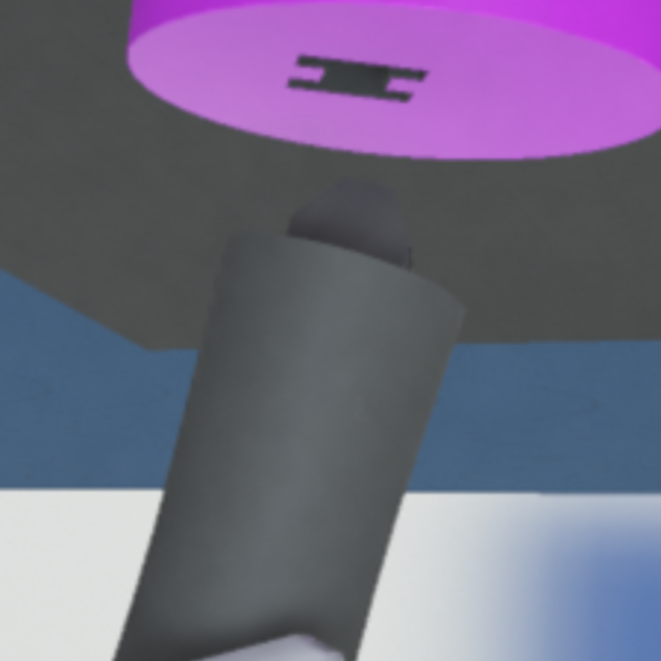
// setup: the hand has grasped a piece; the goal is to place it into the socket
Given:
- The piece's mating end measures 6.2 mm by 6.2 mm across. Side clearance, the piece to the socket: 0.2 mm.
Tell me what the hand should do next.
Swing the piece's rear end 11 degrees to the right, pivoting on its leading end. Turn it 12 degrees clockwise, as seen from its rear end. Shift the piece 1.3 mm to the left and 1.5 mm further from the camera. Then slide it straight in.
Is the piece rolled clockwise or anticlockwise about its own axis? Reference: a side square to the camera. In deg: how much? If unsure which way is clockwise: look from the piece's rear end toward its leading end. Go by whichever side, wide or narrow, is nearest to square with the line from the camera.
anticlockwise, 7 degrees
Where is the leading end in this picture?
[370, 189]
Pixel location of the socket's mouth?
[355, 79]
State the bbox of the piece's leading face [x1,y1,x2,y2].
[344, 176, 395, 201]
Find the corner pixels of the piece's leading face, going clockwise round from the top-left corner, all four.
[344, 176], [393, 188], [395, 201], [347, 189]
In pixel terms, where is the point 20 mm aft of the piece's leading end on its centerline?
[265, 558]
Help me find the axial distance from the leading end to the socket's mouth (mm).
6.3 mm
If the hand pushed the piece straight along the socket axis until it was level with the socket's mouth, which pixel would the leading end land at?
[380, 74]
